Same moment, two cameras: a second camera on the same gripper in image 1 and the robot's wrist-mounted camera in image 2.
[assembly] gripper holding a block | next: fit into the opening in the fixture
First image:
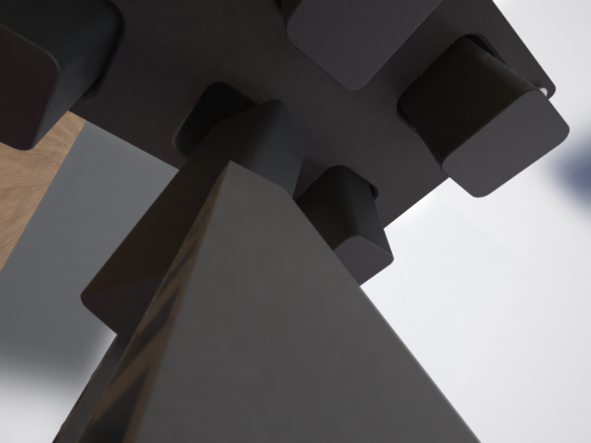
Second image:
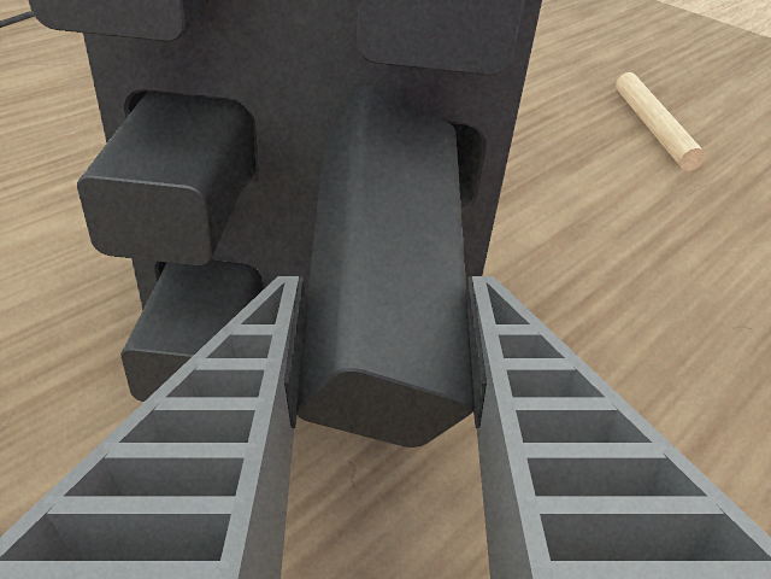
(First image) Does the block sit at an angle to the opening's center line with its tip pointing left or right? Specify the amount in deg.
13 degrees right
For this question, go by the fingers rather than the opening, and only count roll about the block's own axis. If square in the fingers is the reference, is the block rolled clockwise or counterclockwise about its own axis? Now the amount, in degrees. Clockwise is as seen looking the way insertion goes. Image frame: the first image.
30 degrees clockwise
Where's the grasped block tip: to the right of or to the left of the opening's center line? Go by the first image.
Right
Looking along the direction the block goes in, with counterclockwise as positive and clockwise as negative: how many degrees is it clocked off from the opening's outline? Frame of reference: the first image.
-26°
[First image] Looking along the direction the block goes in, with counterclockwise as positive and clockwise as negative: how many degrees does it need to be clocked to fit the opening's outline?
26°
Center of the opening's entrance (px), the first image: (223, 134)
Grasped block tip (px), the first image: (259, 139)
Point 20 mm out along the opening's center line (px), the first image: (217, 169)
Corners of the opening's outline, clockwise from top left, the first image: (214, 75), (280, 121), (230, 182), (168, 147)
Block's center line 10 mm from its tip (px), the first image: (252, 154)
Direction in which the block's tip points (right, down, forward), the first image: [0.15, -0.62, 0.77]
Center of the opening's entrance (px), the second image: (417, 167)
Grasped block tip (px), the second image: (389, 135)
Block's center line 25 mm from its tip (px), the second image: (388, 215)
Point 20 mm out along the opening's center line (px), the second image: (412, 214)
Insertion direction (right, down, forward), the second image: [0.08, -0.65, 0.75]
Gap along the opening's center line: 3.3 mm
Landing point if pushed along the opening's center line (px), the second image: (390, 128)
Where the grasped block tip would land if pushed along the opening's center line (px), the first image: (259, 134)
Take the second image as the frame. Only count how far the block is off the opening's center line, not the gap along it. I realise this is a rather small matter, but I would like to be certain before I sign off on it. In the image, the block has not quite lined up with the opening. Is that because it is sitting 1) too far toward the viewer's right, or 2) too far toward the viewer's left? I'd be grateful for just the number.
2
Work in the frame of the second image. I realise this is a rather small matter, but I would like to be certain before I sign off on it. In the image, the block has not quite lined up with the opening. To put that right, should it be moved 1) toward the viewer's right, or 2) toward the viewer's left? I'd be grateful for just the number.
1
